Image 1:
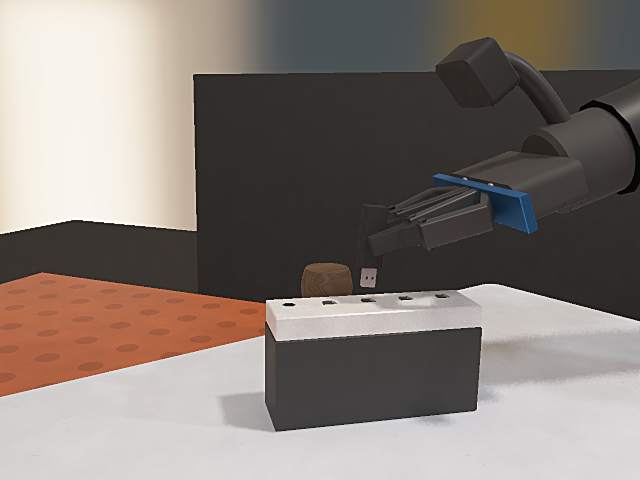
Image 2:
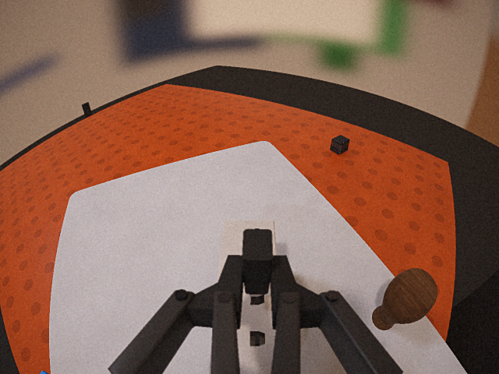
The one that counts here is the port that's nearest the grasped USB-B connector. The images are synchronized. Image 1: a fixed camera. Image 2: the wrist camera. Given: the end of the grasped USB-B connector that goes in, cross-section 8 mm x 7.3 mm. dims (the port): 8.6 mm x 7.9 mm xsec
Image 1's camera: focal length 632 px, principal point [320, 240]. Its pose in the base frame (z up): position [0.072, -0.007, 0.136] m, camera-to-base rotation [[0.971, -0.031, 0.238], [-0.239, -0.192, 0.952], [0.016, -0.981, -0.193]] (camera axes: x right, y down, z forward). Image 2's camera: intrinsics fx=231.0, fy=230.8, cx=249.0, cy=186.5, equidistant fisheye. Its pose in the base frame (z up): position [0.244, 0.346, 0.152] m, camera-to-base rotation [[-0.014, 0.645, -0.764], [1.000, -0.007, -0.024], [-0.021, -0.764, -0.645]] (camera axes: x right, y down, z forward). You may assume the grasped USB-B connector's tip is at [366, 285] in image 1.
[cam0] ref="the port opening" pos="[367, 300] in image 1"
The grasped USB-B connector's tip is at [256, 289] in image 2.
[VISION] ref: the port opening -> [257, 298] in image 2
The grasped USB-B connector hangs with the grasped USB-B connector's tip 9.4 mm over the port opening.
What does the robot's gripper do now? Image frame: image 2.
Swing the grasped USB-B connector's rear end 4° away from the camera, pivoting on its tip. Shift the grasped USB-B connector 0.6 mm right and 1.1 mm towards the camera. Then slide it straight in.
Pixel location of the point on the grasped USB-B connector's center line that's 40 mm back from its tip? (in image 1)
[373, 220]
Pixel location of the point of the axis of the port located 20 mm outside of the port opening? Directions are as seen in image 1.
[368, 268]
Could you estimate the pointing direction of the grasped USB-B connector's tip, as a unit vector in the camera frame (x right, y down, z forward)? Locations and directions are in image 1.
[-0.09, 0.98, 0.17]
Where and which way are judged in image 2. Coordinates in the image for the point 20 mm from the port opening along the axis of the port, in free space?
[257, 283]
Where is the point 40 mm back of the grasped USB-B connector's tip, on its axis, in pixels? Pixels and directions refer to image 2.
[257, 255]
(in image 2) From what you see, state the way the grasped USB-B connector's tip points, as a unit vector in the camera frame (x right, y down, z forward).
[0.02, 0.71, 0.70]
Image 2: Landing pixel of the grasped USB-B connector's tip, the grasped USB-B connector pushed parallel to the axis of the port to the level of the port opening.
[256, 296]
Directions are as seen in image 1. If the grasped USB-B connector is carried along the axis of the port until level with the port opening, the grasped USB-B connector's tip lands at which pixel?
[366, 300]
